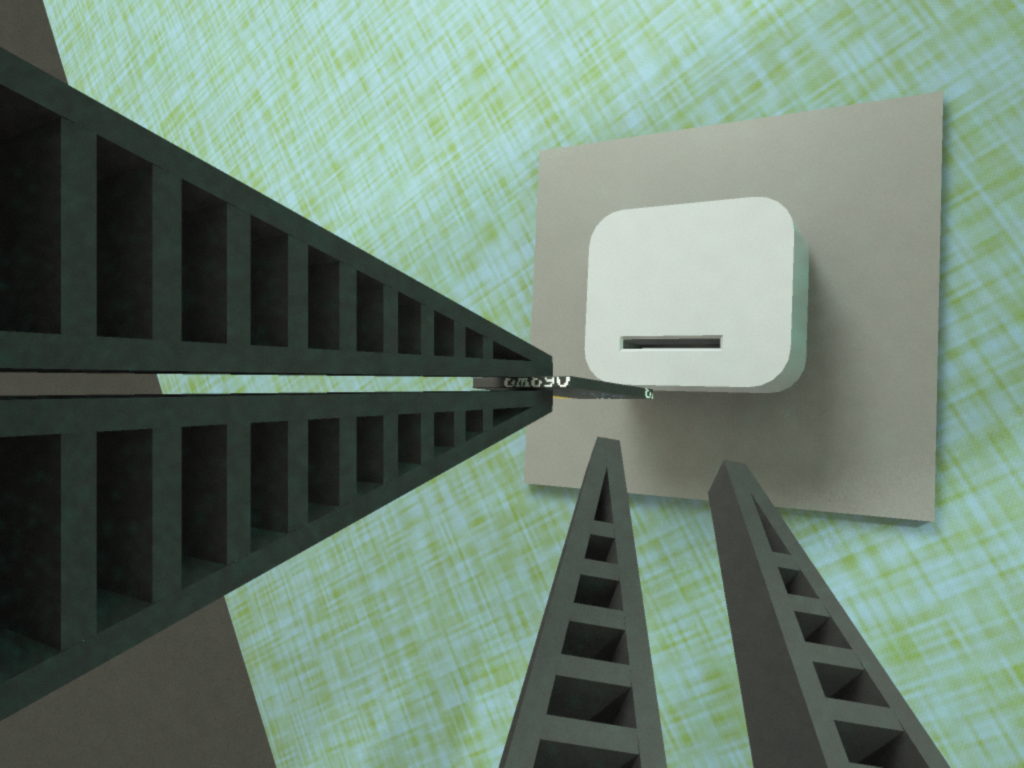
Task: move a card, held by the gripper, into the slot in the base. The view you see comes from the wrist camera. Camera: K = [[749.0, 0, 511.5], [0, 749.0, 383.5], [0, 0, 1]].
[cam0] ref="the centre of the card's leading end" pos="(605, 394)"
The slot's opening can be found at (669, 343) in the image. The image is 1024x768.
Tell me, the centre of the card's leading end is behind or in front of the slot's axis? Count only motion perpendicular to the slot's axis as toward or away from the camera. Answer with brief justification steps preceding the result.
Leading end at (605, 394), slot at (669, 343)
Gap along the axis ≈ 18.4 mm
Pushed straight in, it lands at (633, 398)
Its miss has a component of 20.8 px away from the viewer
Scale that way ≈ 3.91 px/mm
Offset = 20.8 / 3.91 = 5.3 mm
=> Behind

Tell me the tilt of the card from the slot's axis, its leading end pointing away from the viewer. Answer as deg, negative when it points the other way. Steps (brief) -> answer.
If it were straight, the card would be seen about 22° from end-on
It's seen about 32° from end-on
Its back end leans 32 - 22 = 10° away from the viewer, so its leading end points toward the viewer
=> -10

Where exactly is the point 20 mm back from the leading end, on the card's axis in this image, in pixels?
(554, 387)

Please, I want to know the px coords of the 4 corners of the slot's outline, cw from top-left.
(622, 339), (720, 337), (719, 348), (621, 348)

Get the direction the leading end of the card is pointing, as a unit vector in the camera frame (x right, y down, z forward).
[0.62, 0.08, 0.78]

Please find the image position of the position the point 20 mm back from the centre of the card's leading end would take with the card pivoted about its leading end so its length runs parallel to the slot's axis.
(569, 388)

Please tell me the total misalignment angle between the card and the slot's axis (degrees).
10
